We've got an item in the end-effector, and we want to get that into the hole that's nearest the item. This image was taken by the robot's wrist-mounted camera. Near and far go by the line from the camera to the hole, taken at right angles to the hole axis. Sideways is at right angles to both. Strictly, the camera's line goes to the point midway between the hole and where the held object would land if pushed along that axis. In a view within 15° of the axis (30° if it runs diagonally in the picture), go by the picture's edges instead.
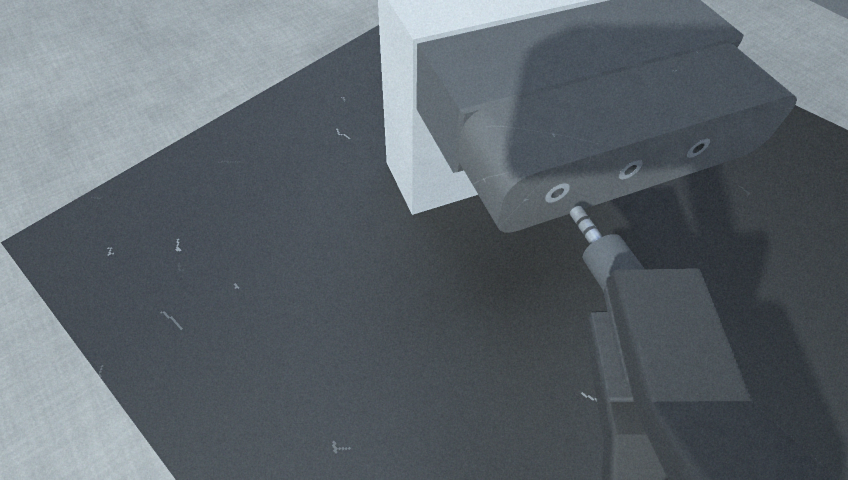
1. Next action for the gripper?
Swing the item's tail end 8° away from the camera, pivoting on its leading end. Move the item 1.2 mm left and 5.4 mm towards the camera. Then guide it straight in.
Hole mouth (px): (557, 193)
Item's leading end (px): (575, 209)
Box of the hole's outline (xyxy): [551, 188, 563, 198]
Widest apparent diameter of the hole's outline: 15 px
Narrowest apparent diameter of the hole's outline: 7 px
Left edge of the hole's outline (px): (551, 197)
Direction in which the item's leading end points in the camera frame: [-0.29, -0.72, 0.63]
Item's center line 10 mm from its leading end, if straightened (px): (596, 239)
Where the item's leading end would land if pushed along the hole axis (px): (566, 198)
